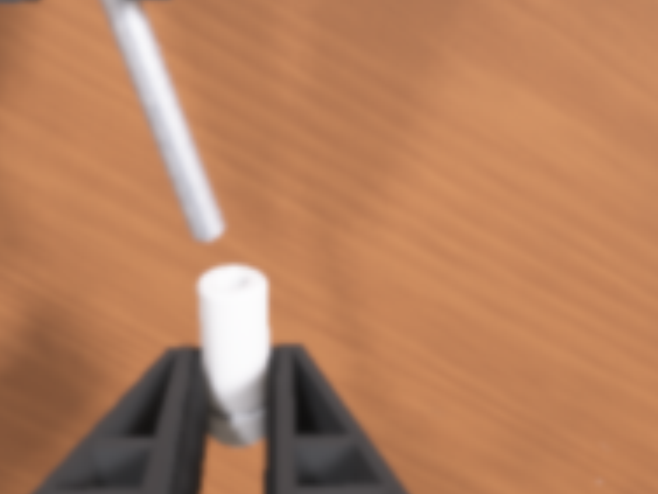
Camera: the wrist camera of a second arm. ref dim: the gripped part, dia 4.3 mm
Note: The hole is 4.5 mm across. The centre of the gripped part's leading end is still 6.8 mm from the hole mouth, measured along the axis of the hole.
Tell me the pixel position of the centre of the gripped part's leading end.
[209, 234]
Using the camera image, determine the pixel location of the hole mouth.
[231, 280]
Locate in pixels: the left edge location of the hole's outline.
[214, 281]
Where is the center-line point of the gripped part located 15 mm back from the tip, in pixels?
[167, 123]
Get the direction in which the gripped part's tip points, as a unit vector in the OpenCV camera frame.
[0.30, 0.85, 0.44]
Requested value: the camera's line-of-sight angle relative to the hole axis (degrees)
62
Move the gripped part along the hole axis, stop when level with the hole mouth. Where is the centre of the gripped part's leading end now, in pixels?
[212, 284]
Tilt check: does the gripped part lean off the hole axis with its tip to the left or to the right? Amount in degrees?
16 degrees right
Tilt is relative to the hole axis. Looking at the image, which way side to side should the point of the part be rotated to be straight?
Left
